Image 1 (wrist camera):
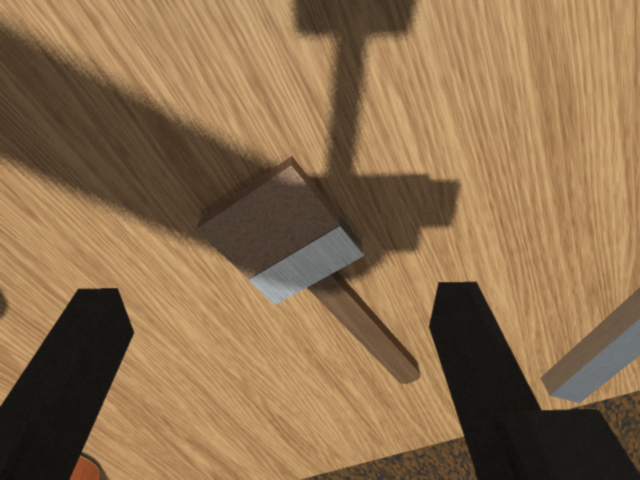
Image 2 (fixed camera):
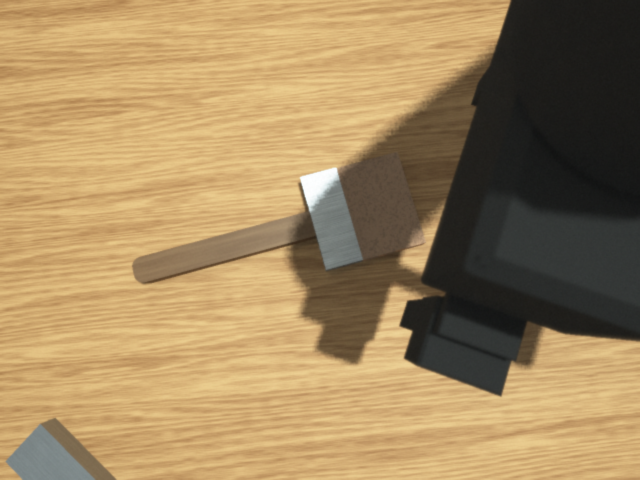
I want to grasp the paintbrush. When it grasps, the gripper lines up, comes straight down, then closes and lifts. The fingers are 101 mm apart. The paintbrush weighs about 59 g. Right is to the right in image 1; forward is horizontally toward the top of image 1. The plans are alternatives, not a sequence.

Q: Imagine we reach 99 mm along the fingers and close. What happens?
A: It slips out as the fingers close.

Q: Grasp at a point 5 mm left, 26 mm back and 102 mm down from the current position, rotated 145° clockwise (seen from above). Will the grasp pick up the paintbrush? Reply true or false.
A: true

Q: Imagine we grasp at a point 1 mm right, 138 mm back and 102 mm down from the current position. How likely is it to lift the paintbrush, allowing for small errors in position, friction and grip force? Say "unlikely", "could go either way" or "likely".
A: unlikely

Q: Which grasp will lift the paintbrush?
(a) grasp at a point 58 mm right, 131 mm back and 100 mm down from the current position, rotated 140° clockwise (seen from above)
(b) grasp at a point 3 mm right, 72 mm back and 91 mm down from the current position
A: (a)

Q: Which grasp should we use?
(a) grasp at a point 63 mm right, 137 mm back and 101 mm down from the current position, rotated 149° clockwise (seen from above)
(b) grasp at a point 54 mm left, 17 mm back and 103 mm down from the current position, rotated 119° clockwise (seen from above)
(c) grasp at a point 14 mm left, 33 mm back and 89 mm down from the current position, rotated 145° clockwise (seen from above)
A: (a)
